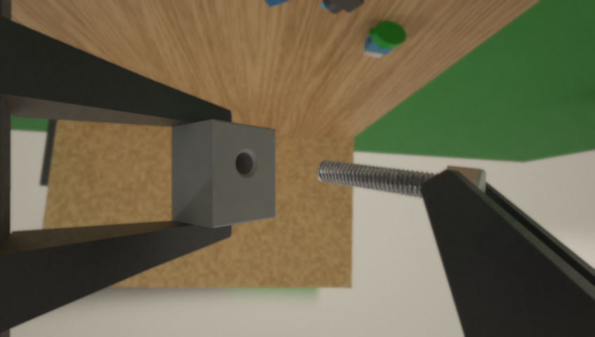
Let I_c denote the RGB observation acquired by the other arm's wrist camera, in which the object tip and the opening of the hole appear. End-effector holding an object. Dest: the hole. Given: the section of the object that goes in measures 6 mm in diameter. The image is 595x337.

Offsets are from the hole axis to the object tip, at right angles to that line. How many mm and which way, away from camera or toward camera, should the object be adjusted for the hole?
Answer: 4.1 mm toward the camera.
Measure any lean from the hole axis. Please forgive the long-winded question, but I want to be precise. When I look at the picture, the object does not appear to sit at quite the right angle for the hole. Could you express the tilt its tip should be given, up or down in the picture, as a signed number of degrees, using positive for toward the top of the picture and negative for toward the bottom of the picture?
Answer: -7°
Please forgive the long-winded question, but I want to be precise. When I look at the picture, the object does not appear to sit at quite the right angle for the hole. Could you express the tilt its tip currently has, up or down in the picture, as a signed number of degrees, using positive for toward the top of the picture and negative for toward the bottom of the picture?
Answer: +7°
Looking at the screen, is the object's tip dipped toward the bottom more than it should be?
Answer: No
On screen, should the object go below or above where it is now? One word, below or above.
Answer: above
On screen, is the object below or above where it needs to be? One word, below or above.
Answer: below
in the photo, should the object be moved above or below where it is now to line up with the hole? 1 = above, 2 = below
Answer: 1
